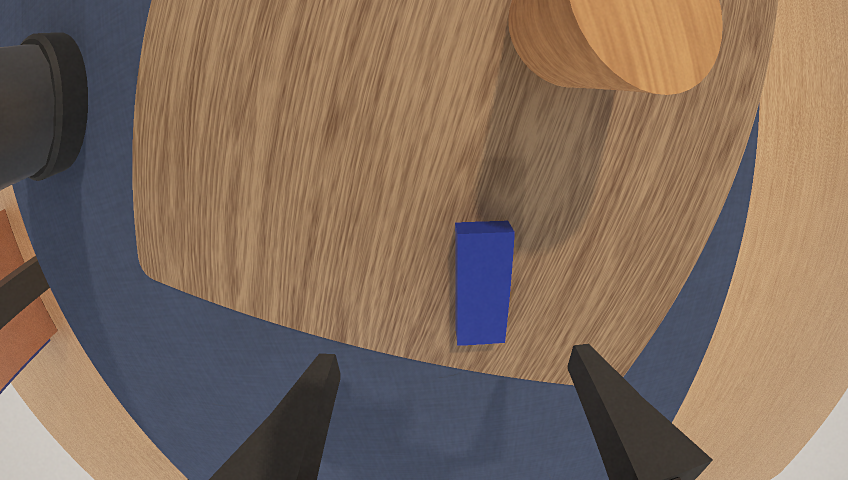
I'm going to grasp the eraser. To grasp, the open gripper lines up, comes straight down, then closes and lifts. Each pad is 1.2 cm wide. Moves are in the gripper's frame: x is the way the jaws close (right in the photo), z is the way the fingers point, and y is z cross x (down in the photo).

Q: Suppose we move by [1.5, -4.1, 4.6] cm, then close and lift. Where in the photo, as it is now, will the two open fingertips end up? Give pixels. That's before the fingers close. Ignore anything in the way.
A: [384, 204] and [580, 201]

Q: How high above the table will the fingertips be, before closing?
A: 0.7 cm

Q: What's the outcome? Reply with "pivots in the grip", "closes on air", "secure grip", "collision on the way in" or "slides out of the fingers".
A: closes on air

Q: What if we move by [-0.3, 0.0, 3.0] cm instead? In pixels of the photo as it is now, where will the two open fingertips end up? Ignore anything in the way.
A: [346, 313] and [541, 307]

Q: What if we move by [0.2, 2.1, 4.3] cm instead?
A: [367, 332] and [536, 326]

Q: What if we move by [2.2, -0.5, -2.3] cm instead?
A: [395, 409] and [654, 382]

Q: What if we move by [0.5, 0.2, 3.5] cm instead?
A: [366, 311] and [553, 304]

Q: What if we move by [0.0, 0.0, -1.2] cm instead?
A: [331, 388] and [580, 378]

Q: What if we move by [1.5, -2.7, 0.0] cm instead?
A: [371, 299] and [625, 287]
